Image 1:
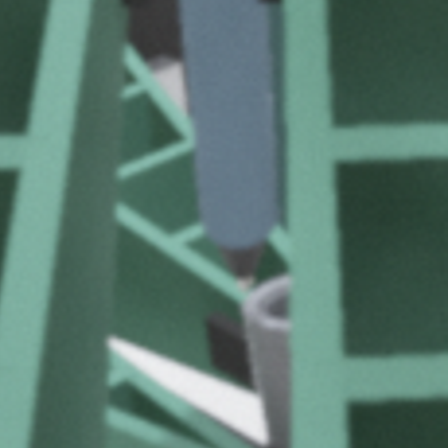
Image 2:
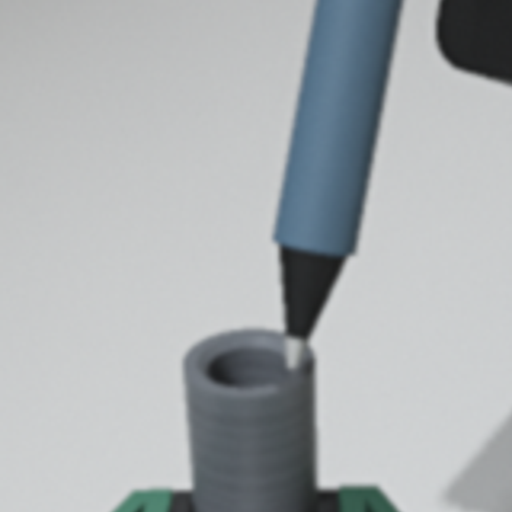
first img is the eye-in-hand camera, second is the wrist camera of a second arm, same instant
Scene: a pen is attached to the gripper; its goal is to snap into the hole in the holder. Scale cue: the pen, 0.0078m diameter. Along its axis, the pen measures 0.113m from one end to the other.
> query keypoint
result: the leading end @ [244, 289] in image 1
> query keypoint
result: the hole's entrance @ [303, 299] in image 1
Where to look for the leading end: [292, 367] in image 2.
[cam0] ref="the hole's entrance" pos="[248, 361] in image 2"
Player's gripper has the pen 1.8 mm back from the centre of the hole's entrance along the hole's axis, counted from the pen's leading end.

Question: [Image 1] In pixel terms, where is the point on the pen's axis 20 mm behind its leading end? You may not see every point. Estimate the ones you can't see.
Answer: [234, 157]
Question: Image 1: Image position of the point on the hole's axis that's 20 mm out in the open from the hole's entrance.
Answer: [276, 123]
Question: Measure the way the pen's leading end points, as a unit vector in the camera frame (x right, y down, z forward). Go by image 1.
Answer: [0.04, 0.81, 0.59]
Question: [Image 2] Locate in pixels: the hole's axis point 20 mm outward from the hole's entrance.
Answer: [239, 167]
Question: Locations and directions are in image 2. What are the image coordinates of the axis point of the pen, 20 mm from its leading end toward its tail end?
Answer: [331, 152]
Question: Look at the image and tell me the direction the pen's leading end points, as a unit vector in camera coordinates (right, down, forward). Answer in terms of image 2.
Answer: [-0.18, 0.94, 0.28]
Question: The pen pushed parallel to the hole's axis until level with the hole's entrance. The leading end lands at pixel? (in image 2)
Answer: [292, 384]
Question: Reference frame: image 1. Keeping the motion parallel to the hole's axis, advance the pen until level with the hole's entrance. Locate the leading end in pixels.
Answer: [247, 304]
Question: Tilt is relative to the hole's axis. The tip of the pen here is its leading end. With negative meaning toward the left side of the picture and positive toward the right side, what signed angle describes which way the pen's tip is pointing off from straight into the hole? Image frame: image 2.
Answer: -12°
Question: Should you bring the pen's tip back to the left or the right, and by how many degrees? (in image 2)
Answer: The right, 12°
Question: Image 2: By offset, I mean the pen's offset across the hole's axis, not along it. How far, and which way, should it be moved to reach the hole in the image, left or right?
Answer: 4.0 mm left
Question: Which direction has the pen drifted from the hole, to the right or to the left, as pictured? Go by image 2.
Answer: It has drifted to the right.
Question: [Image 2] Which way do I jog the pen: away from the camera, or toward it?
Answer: away
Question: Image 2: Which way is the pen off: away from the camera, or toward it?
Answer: toward
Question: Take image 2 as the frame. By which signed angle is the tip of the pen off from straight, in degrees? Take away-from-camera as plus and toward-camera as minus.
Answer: -22°
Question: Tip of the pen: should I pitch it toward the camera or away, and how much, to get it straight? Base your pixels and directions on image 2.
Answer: Away, 22°
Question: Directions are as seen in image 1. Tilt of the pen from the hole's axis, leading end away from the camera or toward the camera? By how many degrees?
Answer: 25 deg away
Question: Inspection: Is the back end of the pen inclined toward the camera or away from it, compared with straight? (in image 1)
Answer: The back end is inclined 25° toward the camera.
